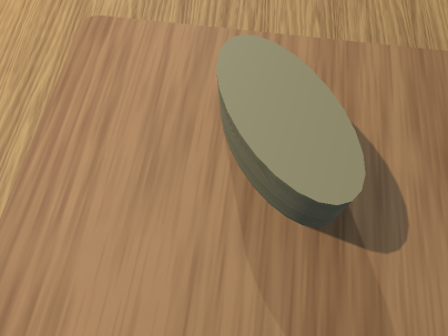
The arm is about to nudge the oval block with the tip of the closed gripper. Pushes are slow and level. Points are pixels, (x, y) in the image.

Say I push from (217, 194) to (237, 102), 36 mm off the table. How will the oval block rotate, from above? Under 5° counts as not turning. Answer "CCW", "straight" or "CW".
CW
